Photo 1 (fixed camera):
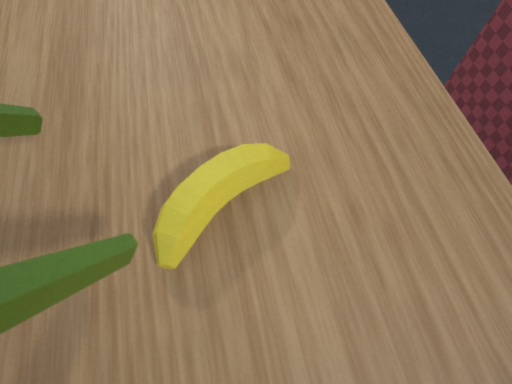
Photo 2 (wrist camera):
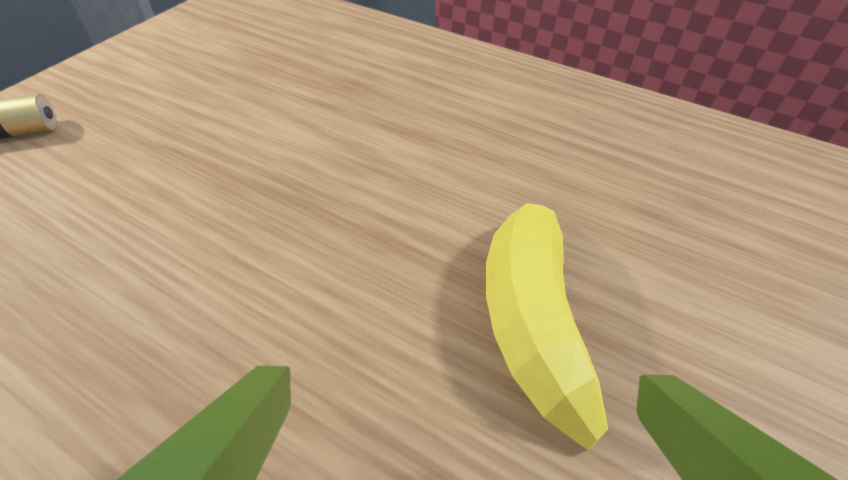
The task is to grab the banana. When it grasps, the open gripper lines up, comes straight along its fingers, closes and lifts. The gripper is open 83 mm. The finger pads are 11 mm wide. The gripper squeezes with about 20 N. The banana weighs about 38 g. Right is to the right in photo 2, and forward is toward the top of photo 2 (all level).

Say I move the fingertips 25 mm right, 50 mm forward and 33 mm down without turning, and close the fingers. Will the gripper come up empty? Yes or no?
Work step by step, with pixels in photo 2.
Open fingertips: [404, 291] and [637, 297]
Their height above the table: 14 mm
Way in: clear.
The fingers overlap it by 23 mm from their tips.
Width at the pads: 29 mm
Once gripped, the pads press on it about 5° from head-on.
Weight: about 38 g
Center of mass: [535, 298]
The pads can hold that.
Answer: No
